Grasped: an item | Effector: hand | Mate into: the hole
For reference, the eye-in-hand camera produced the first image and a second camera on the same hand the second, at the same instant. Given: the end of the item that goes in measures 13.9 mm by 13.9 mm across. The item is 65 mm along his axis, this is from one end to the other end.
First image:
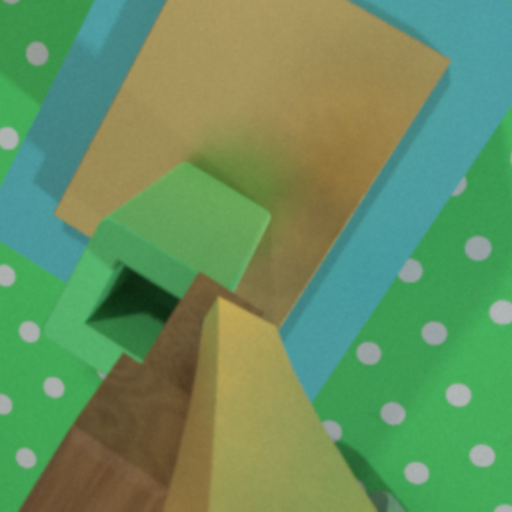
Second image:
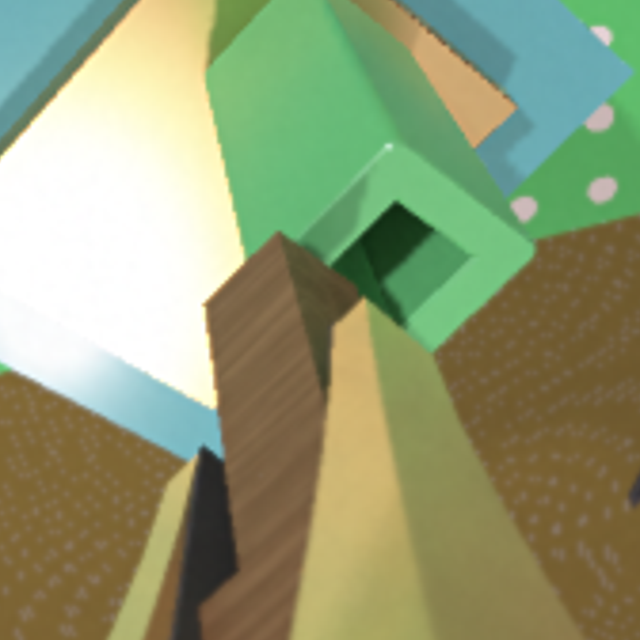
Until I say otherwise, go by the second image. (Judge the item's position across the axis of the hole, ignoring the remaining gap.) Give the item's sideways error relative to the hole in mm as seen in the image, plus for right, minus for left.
-15.6 mm
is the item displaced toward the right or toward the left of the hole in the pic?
toward the left
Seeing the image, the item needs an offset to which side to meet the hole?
The right
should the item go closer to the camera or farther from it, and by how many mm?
farther from the camera, 6.7 mm
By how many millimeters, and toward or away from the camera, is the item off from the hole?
6.7 mm toward the camera.
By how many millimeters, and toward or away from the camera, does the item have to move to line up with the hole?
6.7 mm away from the camera.
